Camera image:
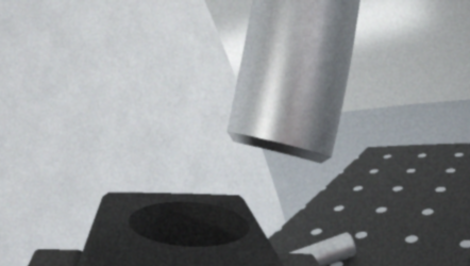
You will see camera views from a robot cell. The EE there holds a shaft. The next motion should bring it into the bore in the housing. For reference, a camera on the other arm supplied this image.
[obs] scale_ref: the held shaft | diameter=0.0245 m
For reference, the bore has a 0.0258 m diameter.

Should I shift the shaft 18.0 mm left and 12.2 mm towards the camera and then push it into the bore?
Not yet. Tilt the shaft's rear end 8 degrees left and 10 degrees towards the camera, pivoting on its tip. Then make that move, and guide it straight in.

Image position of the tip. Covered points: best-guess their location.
(277, 152)

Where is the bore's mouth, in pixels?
(189, 221)

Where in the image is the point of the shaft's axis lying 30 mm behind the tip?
(302, 27)

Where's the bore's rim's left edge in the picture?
(130, 215)

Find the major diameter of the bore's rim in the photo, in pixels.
121 px

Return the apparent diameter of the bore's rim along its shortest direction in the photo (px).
45 px

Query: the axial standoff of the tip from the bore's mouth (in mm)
14.1 mm

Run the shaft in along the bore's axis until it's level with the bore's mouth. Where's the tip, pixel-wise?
(270, 210)

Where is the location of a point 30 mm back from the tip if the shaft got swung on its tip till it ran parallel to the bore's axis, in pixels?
(287, 20)
